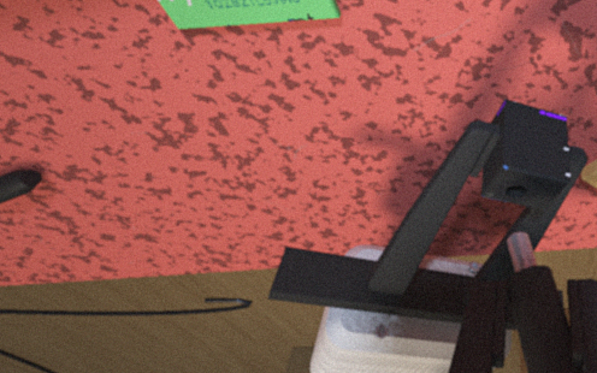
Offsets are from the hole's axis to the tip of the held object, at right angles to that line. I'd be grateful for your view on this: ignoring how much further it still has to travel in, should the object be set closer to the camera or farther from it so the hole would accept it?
closer
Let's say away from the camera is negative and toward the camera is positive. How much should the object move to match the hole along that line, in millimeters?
+2 mm
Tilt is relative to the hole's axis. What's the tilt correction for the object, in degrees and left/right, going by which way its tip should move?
15.3° right
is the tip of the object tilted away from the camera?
yes
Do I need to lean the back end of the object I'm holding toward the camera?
No.
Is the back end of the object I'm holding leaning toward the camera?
Yes.
